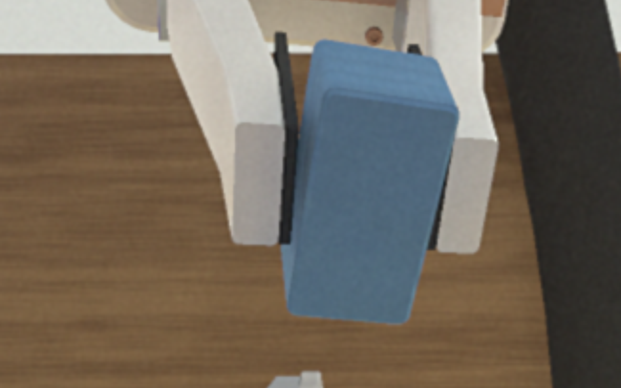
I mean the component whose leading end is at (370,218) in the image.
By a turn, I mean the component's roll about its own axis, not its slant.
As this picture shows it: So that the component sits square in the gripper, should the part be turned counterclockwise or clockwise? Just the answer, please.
counterclockwise
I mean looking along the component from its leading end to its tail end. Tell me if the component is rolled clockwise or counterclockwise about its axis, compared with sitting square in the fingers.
clockwise
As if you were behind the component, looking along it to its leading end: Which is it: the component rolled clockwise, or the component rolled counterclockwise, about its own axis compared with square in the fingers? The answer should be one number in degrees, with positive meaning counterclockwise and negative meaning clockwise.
4.7
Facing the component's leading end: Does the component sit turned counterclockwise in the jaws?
no
